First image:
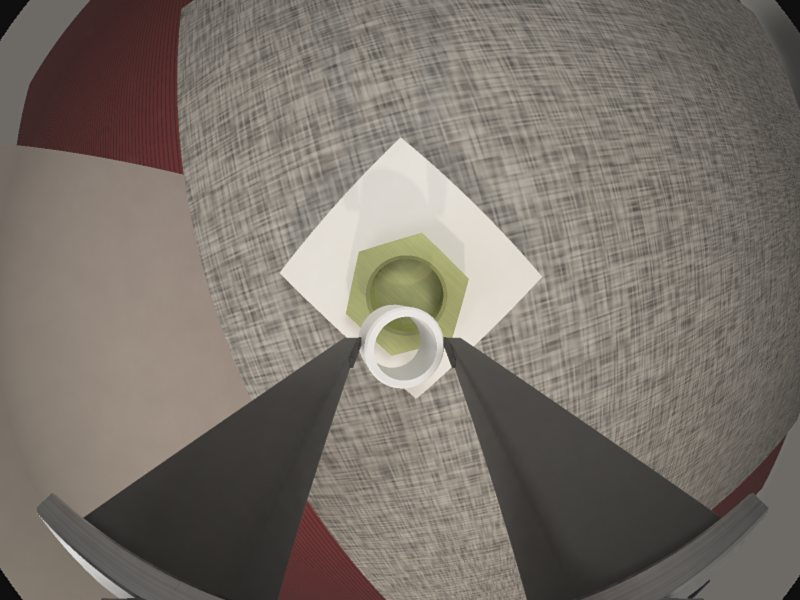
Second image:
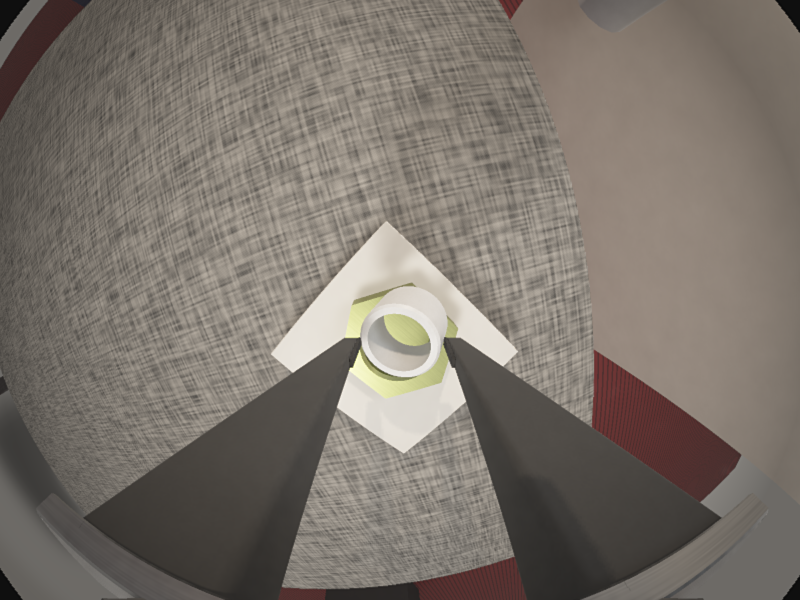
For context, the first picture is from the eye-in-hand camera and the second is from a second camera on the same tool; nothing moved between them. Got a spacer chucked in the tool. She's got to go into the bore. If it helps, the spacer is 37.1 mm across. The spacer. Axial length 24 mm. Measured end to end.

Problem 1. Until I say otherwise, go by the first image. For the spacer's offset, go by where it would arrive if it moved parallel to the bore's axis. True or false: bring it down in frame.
False

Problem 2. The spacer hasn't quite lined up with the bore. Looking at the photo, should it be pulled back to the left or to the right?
It should be pulled back to the right.

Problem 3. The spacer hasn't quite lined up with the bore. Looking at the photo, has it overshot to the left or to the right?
It has overshot to the left.

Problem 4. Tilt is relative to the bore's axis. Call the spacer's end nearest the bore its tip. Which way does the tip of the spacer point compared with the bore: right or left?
Left

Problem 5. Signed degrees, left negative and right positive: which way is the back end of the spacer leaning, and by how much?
+18°

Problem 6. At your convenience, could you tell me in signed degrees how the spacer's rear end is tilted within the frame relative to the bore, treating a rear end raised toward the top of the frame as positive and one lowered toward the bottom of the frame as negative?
+8°

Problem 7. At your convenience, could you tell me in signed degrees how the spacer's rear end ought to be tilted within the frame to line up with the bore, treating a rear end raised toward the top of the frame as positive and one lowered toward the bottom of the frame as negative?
-8°
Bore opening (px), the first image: (406, 296)
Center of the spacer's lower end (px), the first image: (393, 340)
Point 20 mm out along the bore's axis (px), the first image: (404, 303)
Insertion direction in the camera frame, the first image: [0.05, -0.19, 0.98]
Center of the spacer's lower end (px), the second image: (411, 320)
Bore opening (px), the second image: (398, 346)
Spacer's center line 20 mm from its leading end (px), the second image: (400, 339)
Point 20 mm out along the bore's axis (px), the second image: (400, 361)
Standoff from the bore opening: 16.0 mm
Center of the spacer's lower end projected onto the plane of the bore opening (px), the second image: (408, 312)
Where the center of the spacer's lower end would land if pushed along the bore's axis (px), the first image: (396, 331)

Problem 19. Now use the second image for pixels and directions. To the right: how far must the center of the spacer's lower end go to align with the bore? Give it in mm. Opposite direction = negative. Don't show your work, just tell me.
-9.0

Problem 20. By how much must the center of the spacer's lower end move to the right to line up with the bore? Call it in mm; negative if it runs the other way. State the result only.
-9.0
